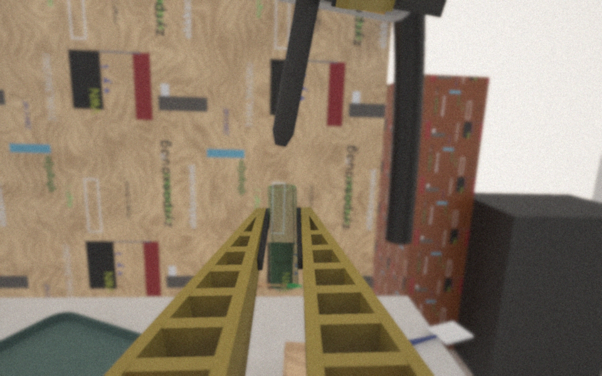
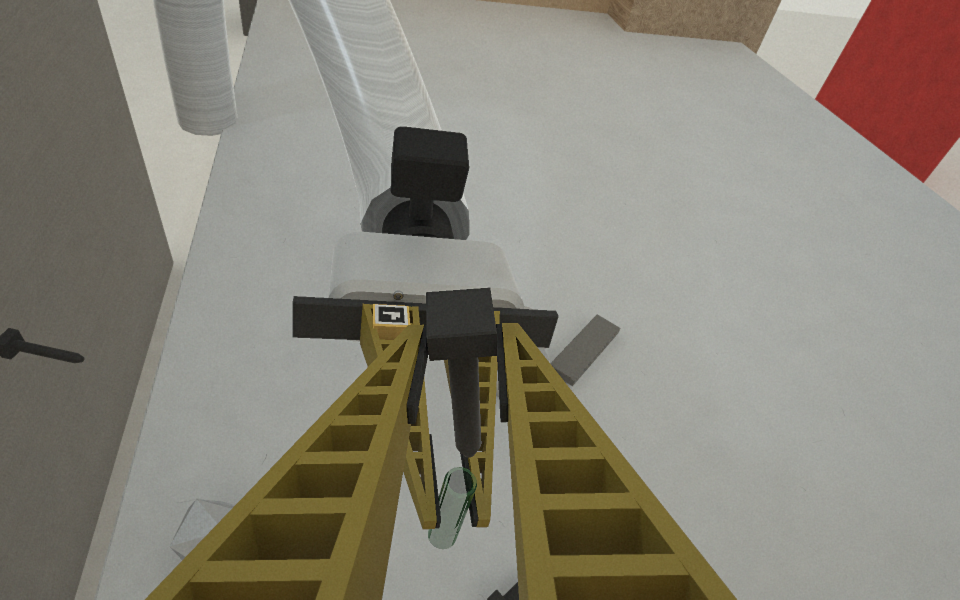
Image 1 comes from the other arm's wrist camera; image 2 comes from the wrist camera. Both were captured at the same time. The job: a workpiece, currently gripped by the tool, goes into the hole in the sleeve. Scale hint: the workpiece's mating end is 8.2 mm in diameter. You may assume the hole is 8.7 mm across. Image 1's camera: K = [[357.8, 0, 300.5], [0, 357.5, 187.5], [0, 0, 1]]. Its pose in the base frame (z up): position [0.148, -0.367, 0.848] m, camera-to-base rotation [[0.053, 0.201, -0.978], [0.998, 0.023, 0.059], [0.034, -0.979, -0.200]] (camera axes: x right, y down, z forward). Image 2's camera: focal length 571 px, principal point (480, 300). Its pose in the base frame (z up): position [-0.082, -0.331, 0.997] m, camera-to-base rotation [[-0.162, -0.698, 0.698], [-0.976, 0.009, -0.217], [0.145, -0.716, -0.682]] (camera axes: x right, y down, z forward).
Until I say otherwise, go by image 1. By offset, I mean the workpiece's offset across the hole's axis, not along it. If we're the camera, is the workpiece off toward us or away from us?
toward us

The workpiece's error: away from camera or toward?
Toward the camera.

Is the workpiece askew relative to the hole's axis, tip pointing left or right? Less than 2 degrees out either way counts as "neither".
left

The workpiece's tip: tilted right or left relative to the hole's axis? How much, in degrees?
12 degrees left

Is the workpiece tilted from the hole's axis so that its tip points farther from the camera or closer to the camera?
farther

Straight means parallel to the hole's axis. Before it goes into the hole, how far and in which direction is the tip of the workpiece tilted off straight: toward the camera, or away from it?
3° away from the camera
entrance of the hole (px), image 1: (281, 186)
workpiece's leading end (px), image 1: (280, 145)
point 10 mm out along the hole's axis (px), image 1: (281, 160)
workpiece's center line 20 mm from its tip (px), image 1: (290, 91)
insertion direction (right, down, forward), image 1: [0.02, 0.98, 0.20]
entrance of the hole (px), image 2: (460, 481)
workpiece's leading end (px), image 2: (468, 451)
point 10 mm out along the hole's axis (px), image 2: (466, 466)
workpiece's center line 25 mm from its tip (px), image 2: (465, 403)
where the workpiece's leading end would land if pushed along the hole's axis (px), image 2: (460, 476)
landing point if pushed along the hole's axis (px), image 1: (281, 187)
